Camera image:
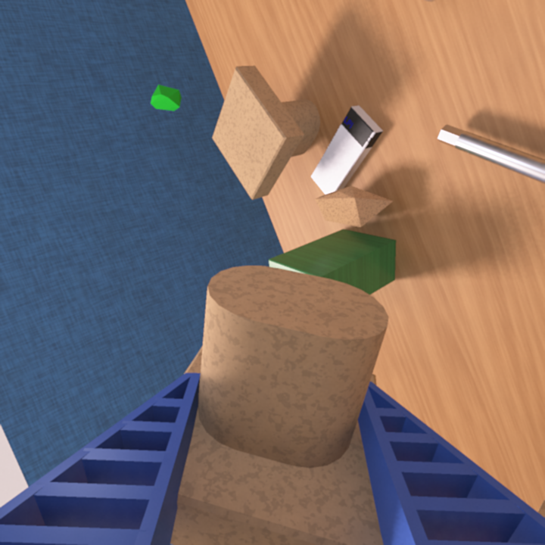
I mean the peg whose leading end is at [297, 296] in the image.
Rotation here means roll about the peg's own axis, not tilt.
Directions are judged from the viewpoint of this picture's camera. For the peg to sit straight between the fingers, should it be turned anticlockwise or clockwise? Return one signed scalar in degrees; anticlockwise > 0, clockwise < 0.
11
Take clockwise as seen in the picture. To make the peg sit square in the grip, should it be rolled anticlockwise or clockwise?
Anticlockwise
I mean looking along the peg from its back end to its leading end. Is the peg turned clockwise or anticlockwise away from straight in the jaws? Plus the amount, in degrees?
Anticlockwise, 11°
